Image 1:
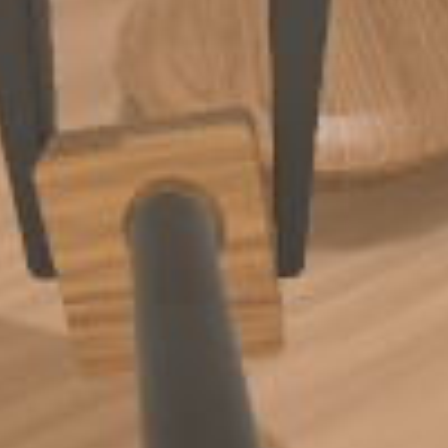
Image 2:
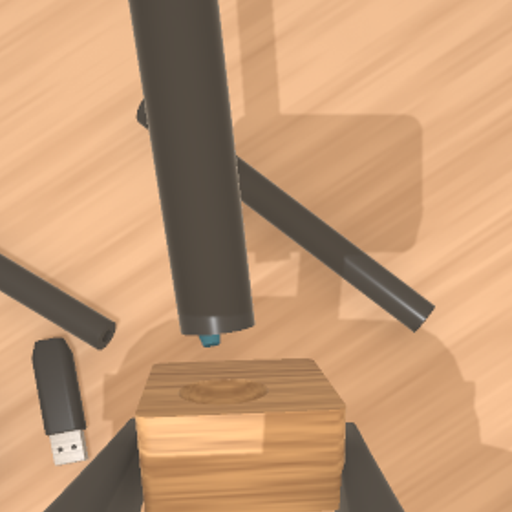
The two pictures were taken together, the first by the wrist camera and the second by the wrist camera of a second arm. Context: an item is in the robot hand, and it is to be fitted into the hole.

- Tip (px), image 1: (170, 234)
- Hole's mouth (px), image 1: (174, 229)
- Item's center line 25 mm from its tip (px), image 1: (178, 289)
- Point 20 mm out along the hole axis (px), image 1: (167, 269)
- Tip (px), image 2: (217, 328)
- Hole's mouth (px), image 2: (223, 390)
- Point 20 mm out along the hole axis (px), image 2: (218, 276)
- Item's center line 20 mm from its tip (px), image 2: (200, 200)
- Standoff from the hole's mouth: 11.8 mm
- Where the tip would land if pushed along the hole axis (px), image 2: (220, 395)
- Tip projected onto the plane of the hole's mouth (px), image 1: (174, 212)
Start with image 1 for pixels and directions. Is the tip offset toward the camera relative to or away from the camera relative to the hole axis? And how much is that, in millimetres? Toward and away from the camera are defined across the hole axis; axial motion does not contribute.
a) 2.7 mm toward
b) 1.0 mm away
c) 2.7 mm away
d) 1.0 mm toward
a
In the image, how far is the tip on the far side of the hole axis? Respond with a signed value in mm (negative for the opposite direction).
-2.7
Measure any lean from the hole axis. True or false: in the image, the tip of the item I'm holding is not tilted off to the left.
False
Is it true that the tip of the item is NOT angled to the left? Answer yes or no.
no
